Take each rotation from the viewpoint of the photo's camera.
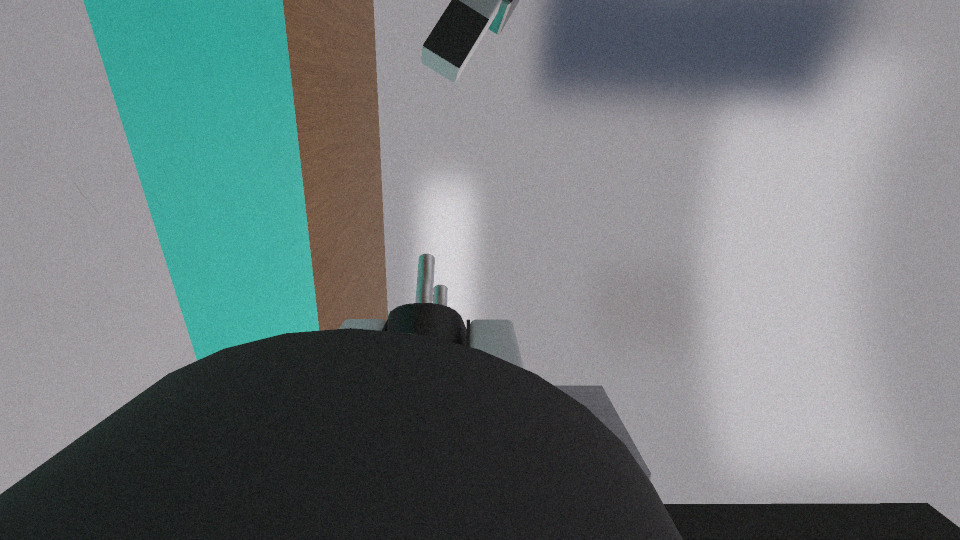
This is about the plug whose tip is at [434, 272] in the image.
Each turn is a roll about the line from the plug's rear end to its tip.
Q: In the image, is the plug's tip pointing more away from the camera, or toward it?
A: Away
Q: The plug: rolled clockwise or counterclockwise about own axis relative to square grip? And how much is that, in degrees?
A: Counterclockwise, 8°
